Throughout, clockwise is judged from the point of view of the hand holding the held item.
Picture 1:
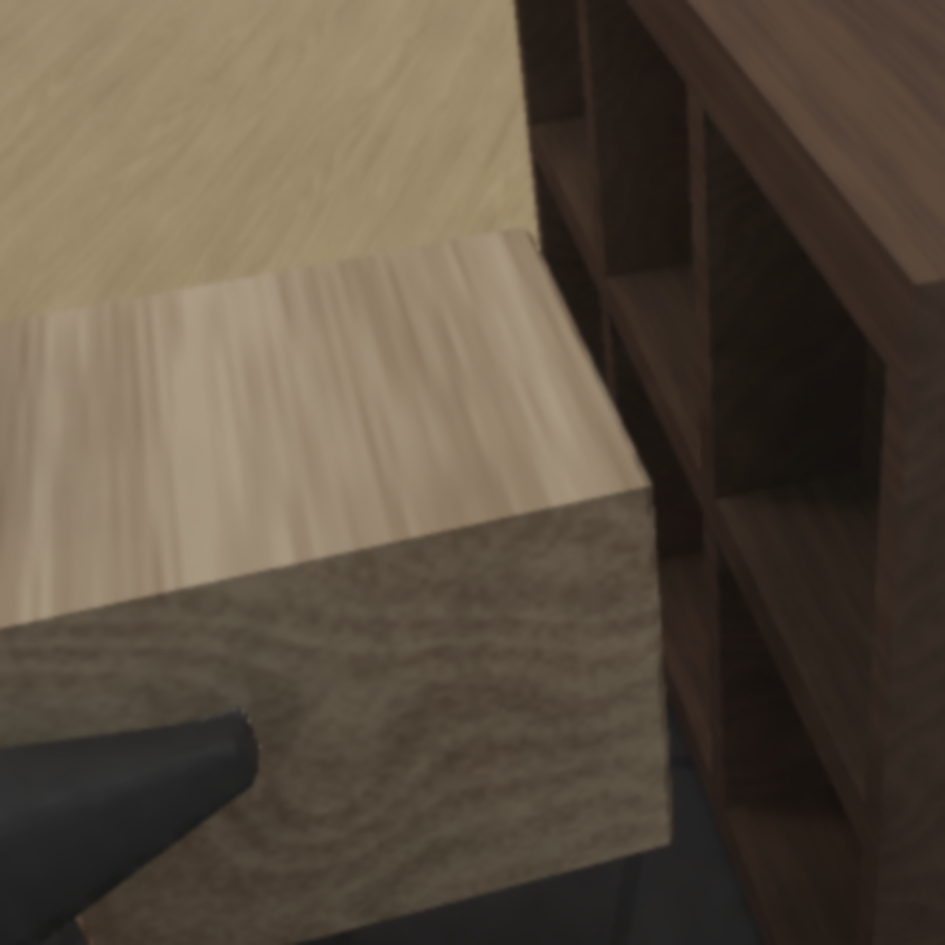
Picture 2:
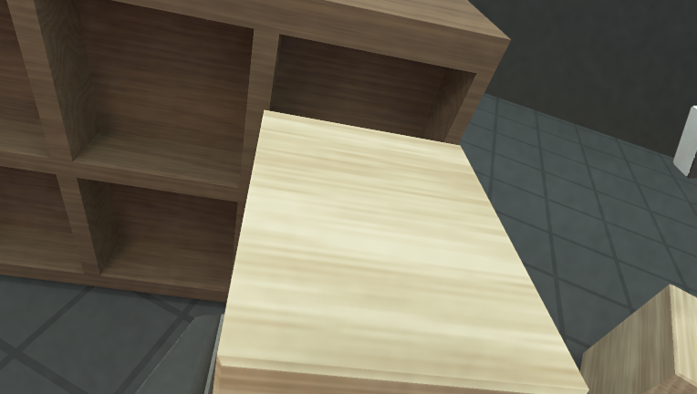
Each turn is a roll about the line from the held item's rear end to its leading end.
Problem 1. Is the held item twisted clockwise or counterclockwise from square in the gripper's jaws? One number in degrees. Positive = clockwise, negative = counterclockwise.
16
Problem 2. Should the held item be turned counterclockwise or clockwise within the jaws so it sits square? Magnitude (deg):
Counterclockwise, 16°
